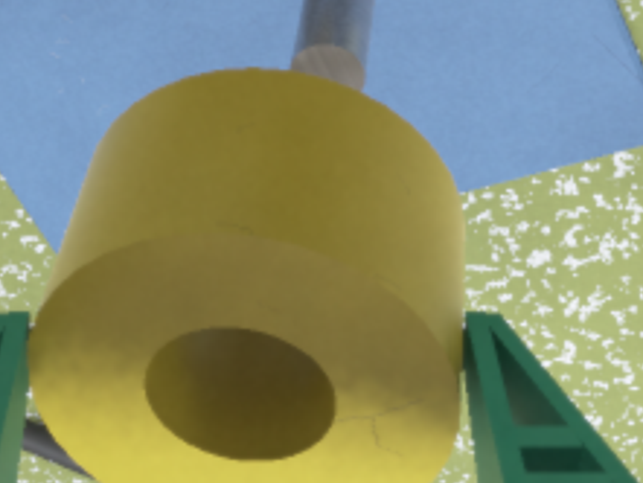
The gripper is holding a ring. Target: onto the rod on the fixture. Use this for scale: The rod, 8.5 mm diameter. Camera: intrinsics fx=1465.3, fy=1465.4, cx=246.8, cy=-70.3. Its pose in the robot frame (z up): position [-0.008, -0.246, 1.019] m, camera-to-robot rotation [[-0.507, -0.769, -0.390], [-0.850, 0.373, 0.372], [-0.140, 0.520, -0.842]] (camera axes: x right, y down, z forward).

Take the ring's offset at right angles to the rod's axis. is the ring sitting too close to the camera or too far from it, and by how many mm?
too far from the camera, 0.6 mm

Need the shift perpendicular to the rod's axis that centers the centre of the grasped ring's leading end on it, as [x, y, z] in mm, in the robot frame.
[-1.4, -2.8, 0.0]

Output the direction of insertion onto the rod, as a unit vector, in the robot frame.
[0.00, 0.00, -1.00]

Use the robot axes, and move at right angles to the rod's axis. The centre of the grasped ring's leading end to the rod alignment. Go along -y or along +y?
-y

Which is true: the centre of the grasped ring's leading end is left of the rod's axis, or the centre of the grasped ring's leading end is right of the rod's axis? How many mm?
Left, 3.1 mm

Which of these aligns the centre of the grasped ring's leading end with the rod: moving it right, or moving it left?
Right

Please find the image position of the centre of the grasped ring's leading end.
(272, 219)

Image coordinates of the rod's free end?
(327, 75)

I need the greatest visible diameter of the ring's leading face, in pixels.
381 px

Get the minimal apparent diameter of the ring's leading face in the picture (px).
282 px

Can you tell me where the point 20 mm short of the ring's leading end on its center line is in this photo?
(242, 380)

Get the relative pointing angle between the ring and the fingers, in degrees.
8°

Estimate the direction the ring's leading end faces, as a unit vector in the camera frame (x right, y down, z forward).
[0.14, -0.52, 0.84]

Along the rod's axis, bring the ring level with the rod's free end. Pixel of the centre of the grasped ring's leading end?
(298, 75)

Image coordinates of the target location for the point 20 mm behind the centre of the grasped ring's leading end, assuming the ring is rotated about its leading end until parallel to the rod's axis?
(242, 380)
